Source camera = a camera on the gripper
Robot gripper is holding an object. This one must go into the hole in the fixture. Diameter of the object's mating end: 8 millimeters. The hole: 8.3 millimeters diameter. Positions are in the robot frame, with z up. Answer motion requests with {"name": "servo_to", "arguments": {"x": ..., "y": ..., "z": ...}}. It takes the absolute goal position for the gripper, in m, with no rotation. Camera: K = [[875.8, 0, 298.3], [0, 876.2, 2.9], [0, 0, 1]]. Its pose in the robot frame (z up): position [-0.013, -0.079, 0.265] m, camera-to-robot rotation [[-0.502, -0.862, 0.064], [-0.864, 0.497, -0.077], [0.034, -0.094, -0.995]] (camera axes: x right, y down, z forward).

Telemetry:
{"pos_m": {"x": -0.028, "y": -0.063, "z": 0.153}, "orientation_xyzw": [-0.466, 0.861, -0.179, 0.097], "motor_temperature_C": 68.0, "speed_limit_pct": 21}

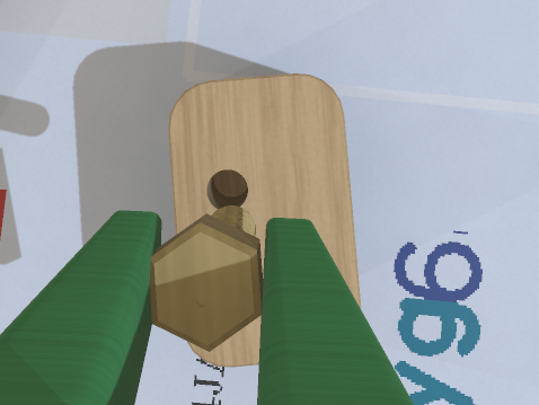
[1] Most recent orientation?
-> [-0.466, 0.861, -0.179, 0.097]
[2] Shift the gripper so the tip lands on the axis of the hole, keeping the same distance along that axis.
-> {"name": "servo_to", "arguments": {"x": -0.025, "y": -0.062, "z": 0.153}}
